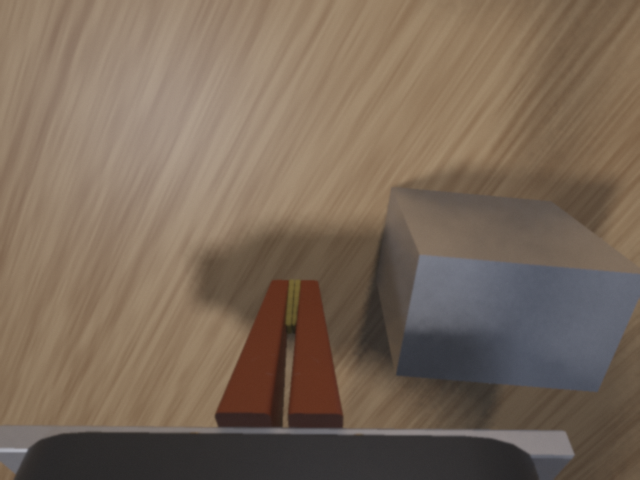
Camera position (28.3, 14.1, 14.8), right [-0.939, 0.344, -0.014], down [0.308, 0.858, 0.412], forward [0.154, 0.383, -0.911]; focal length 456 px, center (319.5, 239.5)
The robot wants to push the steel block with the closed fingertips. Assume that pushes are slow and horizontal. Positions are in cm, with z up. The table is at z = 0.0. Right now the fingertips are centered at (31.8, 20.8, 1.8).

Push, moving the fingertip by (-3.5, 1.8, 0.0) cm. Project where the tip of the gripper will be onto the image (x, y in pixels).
(414, 297)

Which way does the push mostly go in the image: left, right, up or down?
right

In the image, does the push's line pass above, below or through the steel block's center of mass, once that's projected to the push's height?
Below it

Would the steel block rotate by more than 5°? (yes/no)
yes
